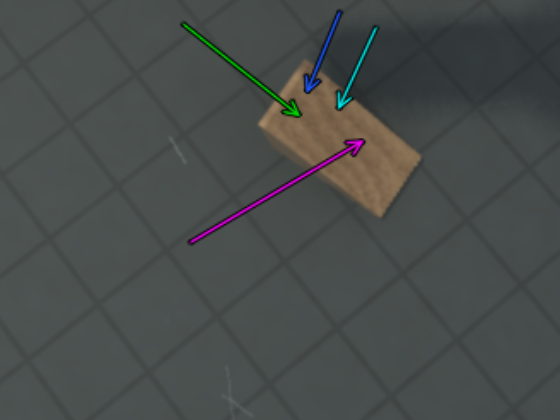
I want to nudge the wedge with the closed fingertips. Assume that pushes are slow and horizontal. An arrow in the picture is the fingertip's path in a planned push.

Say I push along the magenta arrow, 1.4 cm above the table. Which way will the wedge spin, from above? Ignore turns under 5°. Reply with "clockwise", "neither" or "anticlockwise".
anticlockwise

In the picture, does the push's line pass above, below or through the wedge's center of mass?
Below it

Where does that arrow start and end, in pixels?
From (190, 242) to (361, 141)
